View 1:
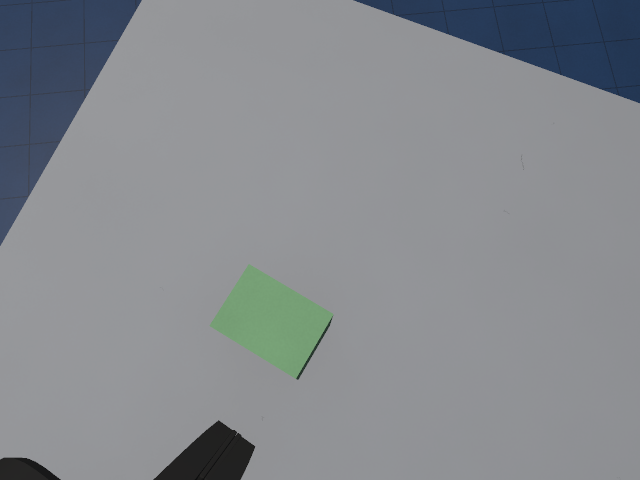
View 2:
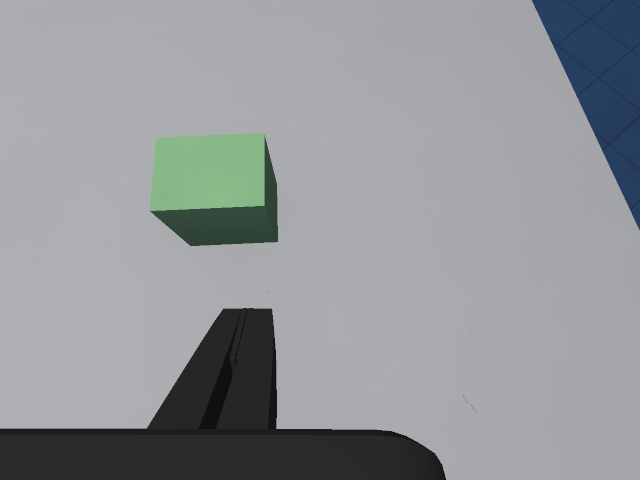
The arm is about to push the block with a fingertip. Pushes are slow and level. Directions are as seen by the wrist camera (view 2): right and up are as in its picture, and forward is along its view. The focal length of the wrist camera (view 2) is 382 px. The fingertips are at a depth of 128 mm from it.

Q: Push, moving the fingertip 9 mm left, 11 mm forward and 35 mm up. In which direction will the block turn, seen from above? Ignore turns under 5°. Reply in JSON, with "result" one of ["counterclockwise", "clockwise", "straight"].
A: {"result": "straight"}
